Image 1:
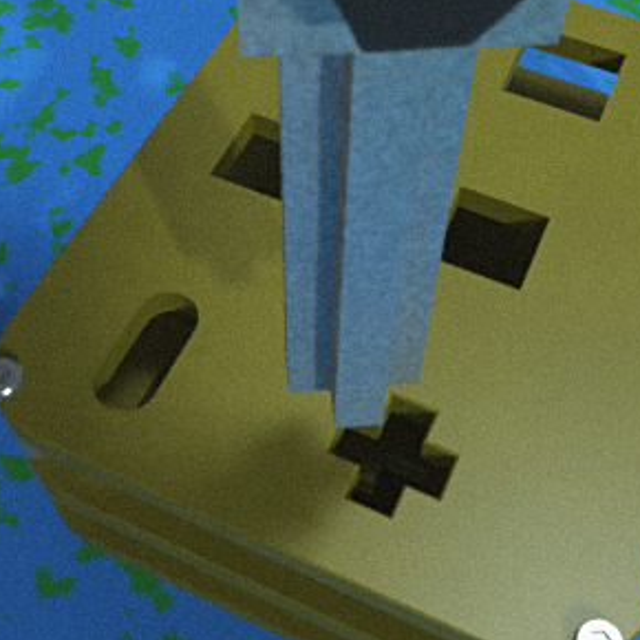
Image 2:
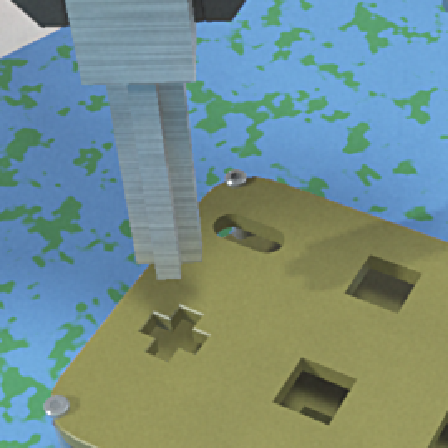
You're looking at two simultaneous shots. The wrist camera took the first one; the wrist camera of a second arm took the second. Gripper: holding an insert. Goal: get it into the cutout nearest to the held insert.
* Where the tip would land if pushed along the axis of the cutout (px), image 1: (347, 446)
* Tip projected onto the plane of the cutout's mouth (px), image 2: (180, 314)

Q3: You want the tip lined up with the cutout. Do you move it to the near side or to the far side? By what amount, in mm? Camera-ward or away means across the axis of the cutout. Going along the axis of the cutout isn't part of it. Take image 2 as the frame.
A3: 6 mm to the near side

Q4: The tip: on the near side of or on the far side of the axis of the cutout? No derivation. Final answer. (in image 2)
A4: Far side
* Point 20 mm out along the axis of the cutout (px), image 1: (400, 386)
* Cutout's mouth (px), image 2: (174, 332)
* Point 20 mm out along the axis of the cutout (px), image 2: (164, 281)
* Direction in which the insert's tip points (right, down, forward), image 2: [0.00, 0.56, 0.83]
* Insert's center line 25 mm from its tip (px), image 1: (360, 245)
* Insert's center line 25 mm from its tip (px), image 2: (159, 180)
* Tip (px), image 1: (351, 367)

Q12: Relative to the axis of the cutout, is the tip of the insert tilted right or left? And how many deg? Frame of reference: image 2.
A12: 1° left

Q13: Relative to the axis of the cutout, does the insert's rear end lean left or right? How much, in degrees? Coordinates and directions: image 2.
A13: 1° right
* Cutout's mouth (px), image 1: (391, 452)

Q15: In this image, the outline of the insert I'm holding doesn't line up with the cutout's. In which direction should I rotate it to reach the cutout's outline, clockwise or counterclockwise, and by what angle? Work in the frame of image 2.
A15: Clockwise, 30°.

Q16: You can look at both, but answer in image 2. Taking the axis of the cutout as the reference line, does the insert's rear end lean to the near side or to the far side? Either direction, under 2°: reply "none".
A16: none
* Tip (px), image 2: (169, 254)
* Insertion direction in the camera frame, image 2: [0.03, 0.57, 0.82]
